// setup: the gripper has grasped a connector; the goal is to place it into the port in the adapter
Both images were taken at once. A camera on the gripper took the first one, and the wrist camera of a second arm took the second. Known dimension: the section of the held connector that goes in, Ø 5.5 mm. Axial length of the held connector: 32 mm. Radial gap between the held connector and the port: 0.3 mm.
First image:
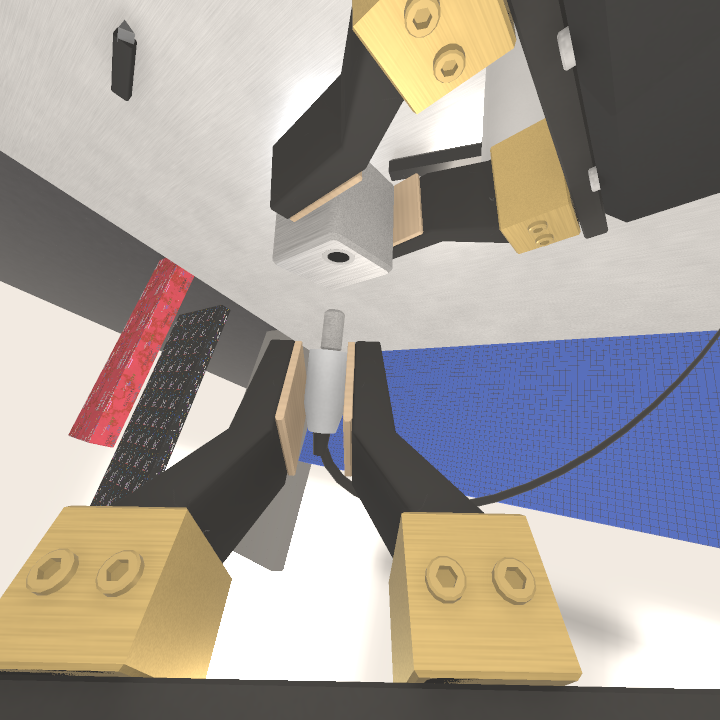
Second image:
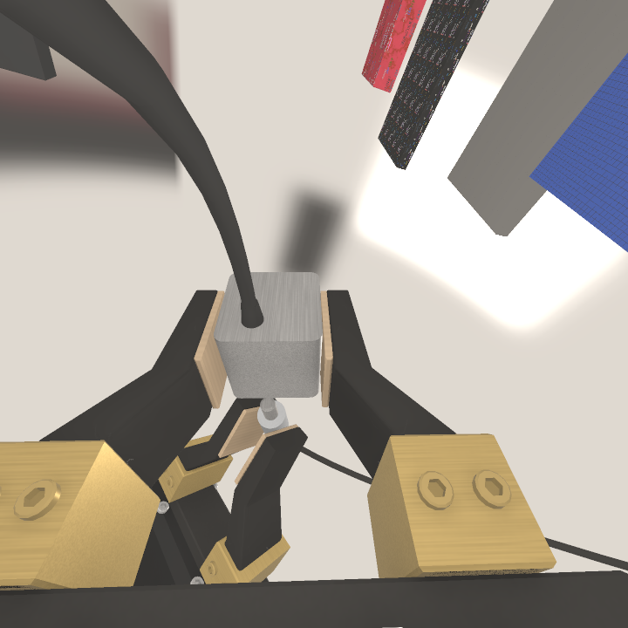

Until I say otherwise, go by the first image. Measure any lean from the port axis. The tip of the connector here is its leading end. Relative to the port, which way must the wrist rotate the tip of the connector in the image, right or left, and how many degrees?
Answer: Left, 3 degrees
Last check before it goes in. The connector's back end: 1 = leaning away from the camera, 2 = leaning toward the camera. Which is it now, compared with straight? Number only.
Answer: 1
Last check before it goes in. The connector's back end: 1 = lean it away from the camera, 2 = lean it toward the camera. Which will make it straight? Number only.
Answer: 2
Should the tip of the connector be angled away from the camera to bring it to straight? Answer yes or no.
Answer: yes
